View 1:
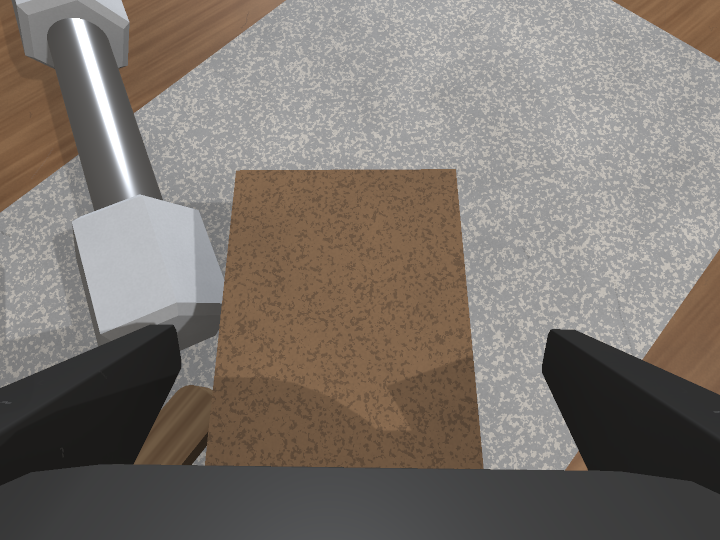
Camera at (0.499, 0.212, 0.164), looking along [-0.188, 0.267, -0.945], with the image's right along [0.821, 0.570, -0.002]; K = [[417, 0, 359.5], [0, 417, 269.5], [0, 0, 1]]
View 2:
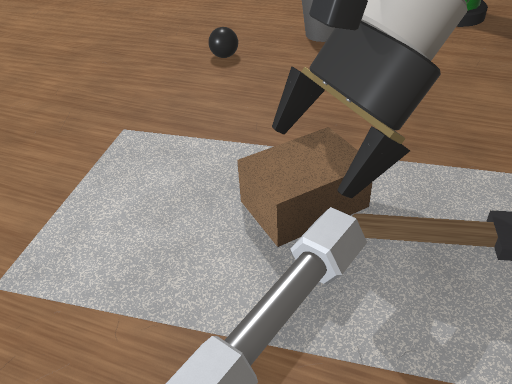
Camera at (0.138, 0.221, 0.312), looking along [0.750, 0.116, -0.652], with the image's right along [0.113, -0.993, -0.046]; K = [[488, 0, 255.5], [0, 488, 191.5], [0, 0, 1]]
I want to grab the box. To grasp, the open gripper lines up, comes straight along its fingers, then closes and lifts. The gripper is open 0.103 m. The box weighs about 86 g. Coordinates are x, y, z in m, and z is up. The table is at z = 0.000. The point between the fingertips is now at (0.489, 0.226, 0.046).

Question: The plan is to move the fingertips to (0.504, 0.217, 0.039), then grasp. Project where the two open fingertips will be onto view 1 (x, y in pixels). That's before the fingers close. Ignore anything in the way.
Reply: (206, 405) and (566, 410)

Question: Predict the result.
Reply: It's held firmly, and lifts cleanly.

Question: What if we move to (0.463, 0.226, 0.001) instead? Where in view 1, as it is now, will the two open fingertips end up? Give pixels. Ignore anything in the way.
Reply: (176, 325) and (435, 328)

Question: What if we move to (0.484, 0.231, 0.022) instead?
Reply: (204, 335) and (506, 339)
